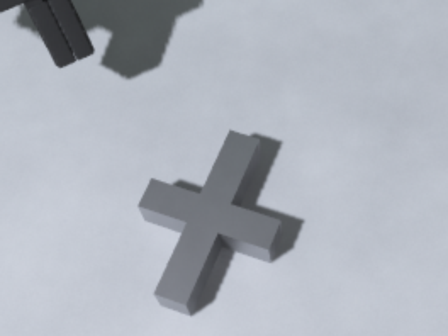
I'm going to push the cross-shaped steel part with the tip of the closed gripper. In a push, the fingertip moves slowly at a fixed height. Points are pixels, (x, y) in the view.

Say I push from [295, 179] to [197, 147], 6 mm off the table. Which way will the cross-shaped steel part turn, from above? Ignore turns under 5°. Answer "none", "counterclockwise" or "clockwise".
counterclockwise

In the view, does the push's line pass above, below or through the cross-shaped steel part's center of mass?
Above it

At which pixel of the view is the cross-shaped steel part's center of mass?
[211, 220]

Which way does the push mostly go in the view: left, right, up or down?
left
